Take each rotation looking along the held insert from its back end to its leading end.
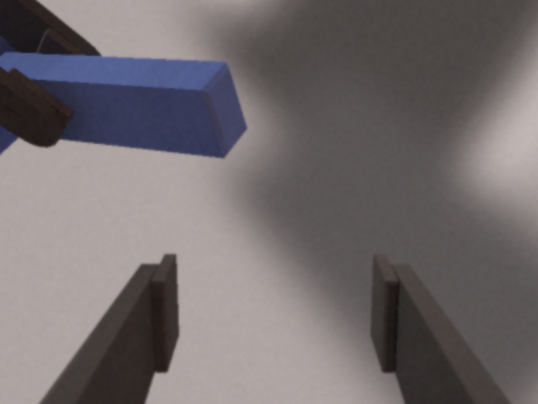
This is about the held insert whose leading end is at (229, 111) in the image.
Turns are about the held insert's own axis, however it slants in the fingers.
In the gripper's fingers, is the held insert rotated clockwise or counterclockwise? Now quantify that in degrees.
7° counterclockwise

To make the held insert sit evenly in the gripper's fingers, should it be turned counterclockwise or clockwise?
Clockwise
